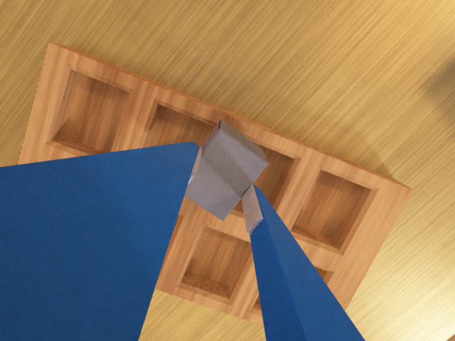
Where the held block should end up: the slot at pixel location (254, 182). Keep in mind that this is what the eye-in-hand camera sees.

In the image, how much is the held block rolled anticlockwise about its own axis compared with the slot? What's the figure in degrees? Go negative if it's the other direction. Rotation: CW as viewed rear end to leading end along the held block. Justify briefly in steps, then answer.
Across its leading end, its midline runs from (202, 146) to (241, 173)
Matched to the slot, that would run from (200, 151) to (244, 169)
So it's rolled about 14° clockwise
Answer: -14
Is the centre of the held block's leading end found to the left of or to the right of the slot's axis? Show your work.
Leading end at (222, 160), slot at (254, 182)
Gap along the axis ≈ 4.9 mm
Pushed straight in, it lands at (222, 158)
Its miss has a component of 32.3 px to the left
Scale that way ≈ 2.16 px/mm
Offset = 32.3 / 2.16 = 15.0 mm
Answer: Left
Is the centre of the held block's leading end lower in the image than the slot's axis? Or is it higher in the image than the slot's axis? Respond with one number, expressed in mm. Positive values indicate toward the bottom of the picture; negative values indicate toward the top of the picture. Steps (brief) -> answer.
Leading end at (222, 160), slot at (254, 182)
Gap along the axis ≈ 4.9 mm
Pushed straight in, it lands at (222, 158)
Its miss has a component of 23.9 px toward the top of the picture
Scale that way ≈ 2.09 px/mm
Offset = 23.9 / 2.09 = 11.4 mm
Answer: -11.4
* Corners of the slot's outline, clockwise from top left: (241, 138), (295, 159), (266, 223), (214, 203)
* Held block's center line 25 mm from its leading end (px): (221, 176)
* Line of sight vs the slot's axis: 17 degrees
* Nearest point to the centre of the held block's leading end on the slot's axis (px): (255, 185)
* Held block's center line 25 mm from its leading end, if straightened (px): (222, 175)
